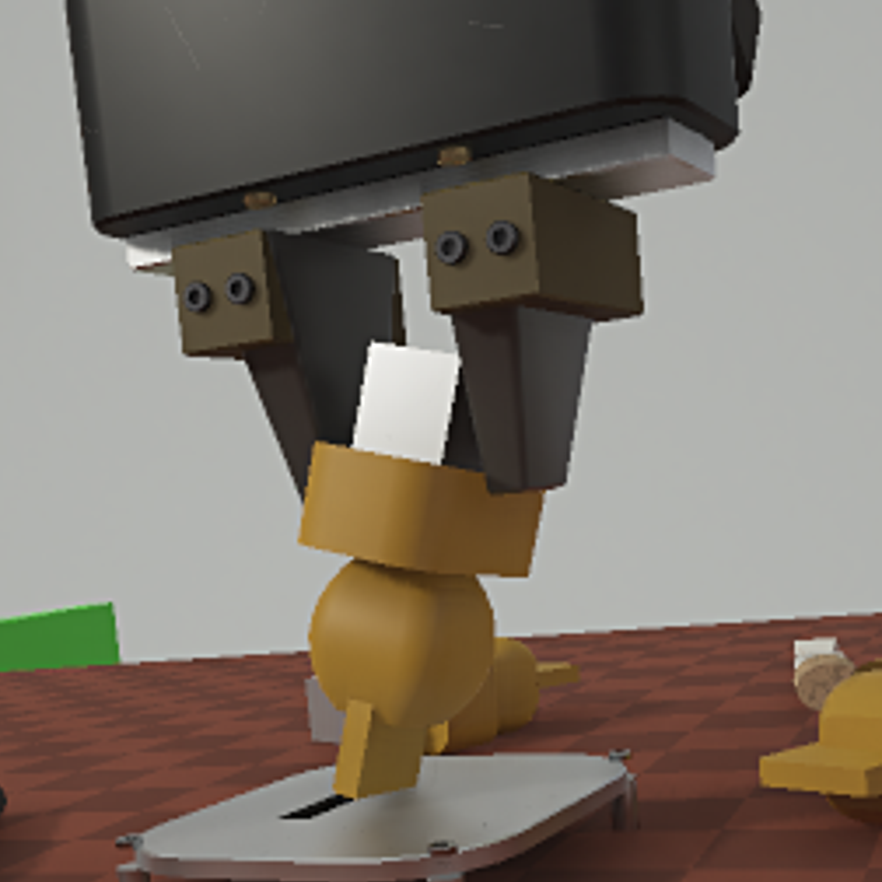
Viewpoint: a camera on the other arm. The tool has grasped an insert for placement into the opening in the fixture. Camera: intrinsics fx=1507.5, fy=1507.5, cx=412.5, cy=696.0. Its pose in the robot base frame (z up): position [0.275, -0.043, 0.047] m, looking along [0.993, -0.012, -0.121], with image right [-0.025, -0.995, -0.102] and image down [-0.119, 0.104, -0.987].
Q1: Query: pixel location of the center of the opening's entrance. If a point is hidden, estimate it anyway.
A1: (330, 803)
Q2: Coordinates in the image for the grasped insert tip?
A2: (375, 789)
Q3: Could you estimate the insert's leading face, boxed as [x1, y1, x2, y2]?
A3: [333, 780, 414, 799]
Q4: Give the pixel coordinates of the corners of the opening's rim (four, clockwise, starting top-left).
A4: (282, 817), (351, 790), (374, 790), (307, 818)
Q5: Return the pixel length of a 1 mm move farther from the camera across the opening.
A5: 1.1
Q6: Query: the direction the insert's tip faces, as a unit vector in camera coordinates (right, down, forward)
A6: [-0.18, 0.97, 0.15]
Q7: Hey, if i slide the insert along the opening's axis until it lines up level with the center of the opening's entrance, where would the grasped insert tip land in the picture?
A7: (376, 801)
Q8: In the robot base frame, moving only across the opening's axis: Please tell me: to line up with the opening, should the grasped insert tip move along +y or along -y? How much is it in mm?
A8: +y, 8 mm
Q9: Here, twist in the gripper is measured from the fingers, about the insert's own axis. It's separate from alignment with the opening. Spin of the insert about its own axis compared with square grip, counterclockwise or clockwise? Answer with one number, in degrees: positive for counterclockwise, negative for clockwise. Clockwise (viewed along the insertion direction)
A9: 0.8
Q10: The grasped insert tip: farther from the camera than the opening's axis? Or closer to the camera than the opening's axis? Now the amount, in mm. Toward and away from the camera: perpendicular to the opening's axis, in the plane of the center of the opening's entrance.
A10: Unclear from this view: probably between 7 mm closer and 6 mm farther. I'd look again from closer, or from another side.
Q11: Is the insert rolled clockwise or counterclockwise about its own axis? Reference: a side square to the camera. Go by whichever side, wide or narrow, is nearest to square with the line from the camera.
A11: Clockwise
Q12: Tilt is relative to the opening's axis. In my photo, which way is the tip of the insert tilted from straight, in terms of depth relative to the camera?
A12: Away from the camera
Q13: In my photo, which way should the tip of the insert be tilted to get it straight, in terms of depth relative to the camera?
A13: Toward the camera
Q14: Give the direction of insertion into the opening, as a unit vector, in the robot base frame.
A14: [0.00, 0.00, -1.00]
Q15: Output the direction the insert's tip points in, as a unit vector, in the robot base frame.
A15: [0.04, 0.28, -0.96]
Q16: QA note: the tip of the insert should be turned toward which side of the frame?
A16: Right
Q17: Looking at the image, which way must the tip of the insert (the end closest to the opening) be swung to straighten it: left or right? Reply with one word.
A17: right
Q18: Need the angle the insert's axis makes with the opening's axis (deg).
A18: 16.5 deg
